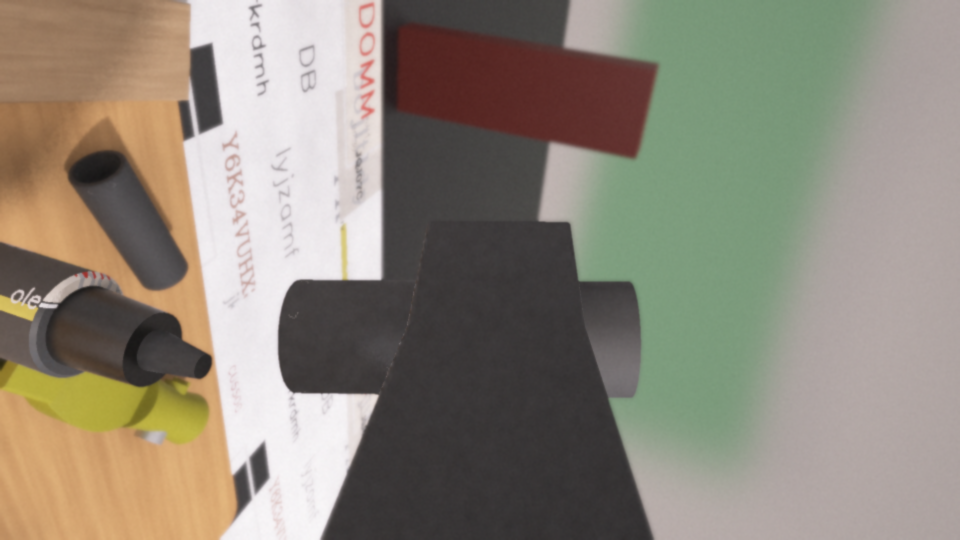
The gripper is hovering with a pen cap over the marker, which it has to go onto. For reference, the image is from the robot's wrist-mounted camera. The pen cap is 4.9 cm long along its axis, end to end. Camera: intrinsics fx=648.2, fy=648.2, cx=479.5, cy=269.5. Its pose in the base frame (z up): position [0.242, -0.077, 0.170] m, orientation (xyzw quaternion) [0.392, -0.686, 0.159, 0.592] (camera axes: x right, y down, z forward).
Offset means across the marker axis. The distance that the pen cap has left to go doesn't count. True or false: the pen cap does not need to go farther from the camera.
True
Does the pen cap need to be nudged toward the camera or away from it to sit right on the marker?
Toward it
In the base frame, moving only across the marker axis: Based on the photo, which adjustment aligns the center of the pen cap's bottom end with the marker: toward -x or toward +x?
-x
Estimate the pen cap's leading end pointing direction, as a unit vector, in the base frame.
[-0.03, 0.32, -0.95]
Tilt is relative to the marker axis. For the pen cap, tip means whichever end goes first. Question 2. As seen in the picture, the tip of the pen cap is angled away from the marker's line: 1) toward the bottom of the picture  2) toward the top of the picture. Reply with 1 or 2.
1
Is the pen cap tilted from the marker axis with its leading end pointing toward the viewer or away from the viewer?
Toward
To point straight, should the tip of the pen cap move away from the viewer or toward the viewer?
away
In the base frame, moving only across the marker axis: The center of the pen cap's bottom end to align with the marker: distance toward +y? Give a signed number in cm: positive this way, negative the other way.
0.92
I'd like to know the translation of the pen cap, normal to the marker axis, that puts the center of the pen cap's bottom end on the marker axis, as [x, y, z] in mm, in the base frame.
[-0.7, 9.2, 0.0]
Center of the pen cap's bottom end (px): (296, 335)
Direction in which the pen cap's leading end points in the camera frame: [-1.00, -0.01, 0.04]
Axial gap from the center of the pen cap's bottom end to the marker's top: 0.97 cm
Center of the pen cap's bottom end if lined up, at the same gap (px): (261, 386)
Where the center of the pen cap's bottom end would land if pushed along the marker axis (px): (241, 318)
